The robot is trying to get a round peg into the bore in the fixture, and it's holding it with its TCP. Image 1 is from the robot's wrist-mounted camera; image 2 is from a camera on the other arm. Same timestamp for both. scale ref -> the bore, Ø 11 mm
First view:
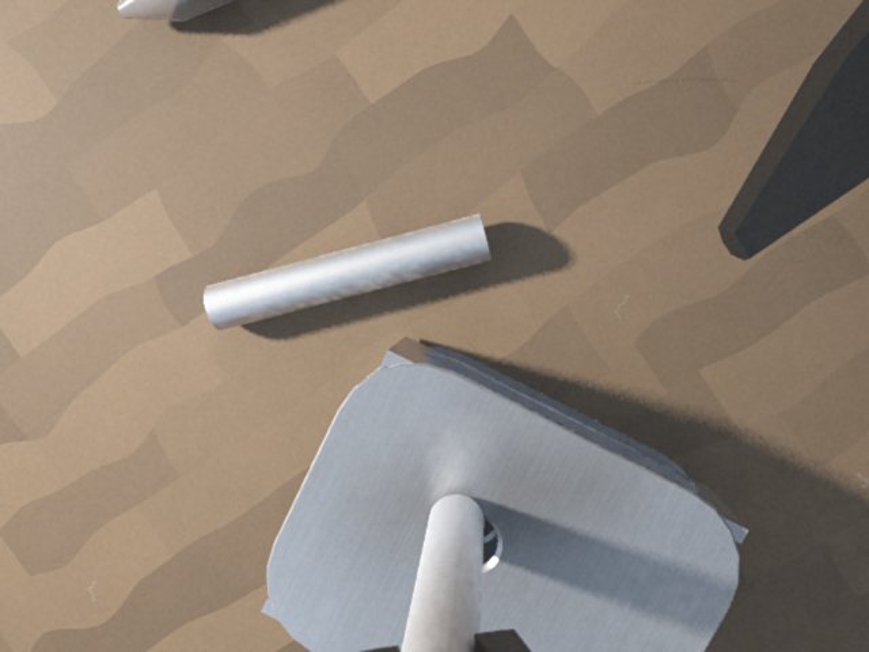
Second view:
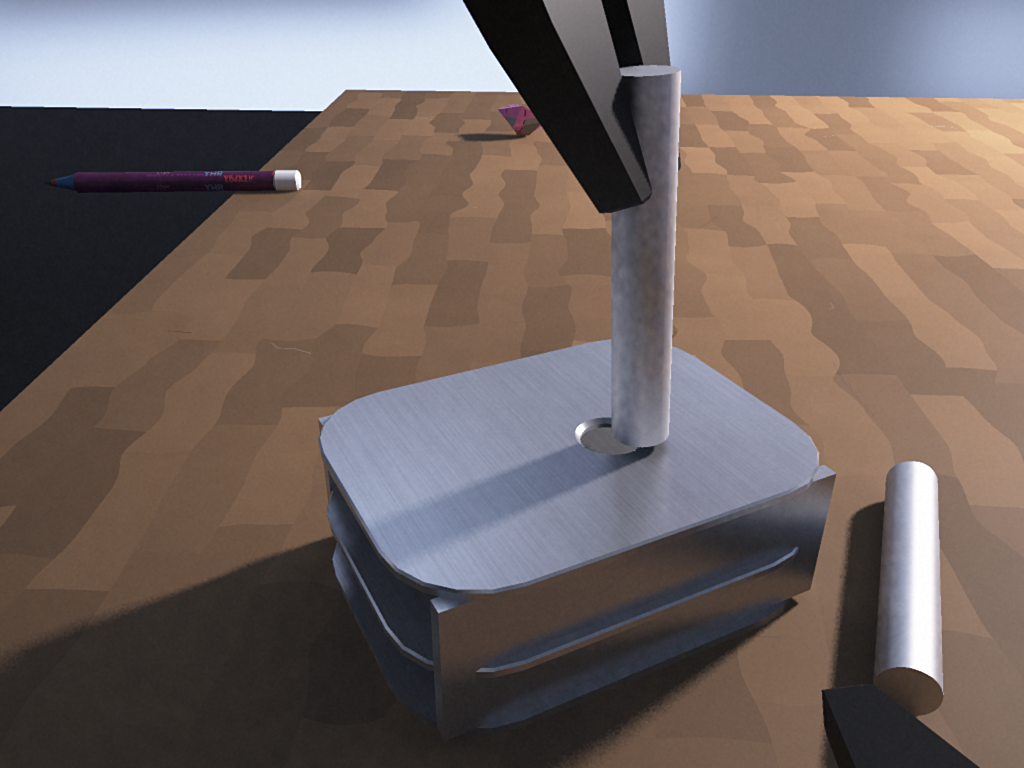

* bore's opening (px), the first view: [469, 543]
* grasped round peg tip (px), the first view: [456, 520]
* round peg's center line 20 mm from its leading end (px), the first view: [450, 569]
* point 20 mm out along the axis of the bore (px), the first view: [463, 587]
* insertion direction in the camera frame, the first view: [0.08, -0.09, 0.99]
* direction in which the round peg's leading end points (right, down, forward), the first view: [0.07, -0.16, 0.99]
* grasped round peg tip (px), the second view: [640, 432]
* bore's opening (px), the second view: [610, 435]
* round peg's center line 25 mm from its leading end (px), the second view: [642, 305]
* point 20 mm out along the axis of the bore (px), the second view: [616, 338]
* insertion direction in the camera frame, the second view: [0.00, 0.87, 0.49]
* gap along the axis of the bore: 1.4 mm
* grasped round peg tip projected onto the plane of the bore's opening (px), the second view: [639, 438]
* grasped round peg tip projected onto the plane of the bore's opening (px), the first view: [457, 518]
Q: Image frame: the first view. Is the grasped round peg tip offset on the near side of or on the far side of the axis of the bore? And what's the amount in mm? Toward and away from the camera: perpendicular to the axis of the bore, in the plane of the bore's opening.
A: 4.5 mm to the near side
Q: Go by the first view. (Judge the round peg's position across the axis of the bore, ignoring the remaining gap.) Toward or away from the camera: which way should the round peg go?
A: Away from the camera
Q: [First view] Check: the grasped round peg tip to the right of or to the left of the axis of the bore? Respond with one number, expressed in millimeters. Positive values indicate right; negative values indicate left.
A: -3.0
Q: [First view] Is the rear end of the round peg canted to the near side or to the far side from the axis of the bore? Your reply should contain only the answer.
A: far side
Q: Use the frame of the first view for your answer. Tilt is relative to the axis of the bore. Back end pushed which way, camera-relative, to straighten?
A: Toward the camera.
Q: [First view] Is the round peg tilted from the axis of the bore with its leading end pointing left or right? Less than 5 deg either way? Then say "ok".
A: ok
